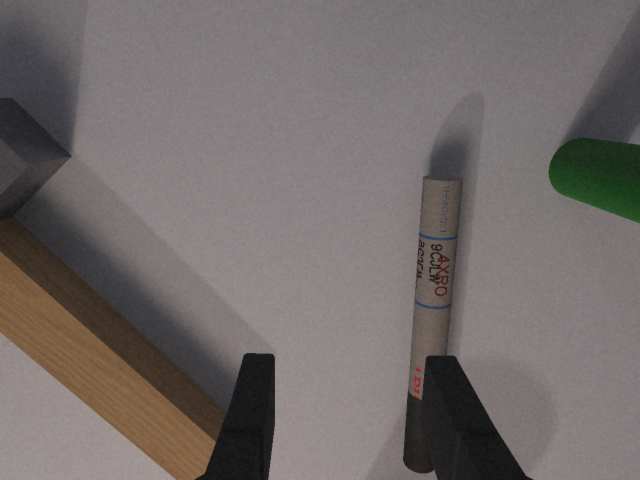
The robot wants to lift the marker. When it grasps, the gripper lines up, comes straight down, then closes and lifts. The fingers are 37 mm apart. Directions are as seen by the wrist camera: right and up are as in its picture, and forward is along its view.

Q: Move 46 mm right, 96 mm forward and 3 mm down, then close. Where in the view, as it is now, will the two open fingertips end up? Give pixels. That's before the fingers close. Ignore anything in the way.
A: [396, 329] and [477, 330]

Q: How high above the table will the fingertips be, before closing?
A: 5 mm

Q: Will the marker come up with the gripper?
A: Yes.

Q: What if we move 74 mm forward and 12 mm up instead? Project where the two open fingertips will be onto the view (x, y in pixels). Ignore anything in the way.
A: [292, 301] and [382, 302]

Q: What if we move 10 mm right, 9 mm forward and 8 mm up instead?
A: [313, 348] and [450, 350]

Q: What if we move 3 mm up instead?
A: [275, 379] and [422, 380]

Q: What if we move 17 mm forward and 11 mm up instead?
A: [280, 333] and [409, 334]

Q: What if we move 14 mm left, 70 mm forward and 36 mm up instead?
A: [257, 244] and [350, 245]
